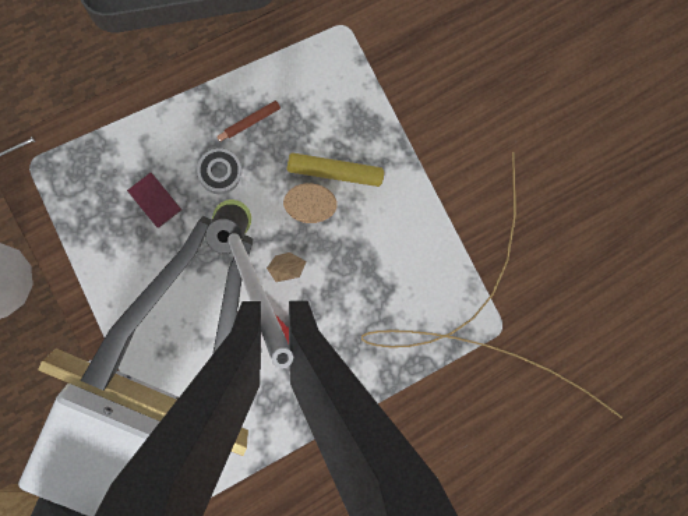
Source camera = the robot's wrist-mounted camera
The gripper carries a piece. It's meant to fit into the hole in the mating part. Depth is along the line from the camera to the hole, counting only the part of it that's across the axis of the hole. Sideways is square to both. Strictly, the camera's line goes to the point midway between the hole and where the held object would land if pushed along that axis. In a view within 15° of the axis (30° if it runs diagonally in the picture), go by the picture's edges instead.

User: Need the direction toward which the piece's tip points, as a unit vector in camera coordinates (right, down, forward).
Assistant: [-0.20, -0.16, 0.97]

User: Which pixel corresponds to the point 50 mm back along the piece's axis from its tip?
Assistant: (245, 268)

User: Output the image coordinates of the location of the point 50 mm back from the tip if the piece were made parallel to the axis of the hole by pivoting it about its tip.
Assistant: (217, 278)

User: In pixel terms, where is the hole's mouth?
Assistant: (223, 236)

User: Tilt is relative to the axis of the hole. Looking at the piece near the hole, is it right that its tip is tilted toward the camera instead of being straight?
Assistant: No

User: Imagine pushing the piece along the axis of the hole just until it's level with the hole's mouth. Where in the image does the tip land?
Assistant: (234, 238)

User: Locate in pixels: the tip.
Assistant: (233, 239)

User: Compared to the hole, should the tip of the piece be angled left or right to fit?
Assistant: Right.

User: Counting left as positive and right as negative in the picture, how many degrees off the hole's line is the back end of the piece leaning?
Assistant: -11°

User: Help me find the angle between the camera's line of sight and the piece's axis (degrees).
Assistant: 16°
